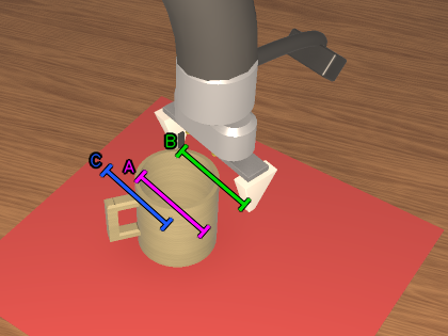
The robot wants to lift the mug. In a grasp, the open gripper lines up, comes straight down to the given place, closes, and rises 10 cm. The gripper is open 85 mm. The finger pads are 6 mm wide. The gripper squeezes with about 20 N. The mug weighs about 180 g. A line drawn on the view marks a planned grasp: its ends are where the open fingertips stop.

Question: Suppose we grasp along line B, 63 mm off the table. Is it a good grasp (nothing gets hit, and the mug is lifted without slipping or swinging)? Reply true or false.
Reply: false
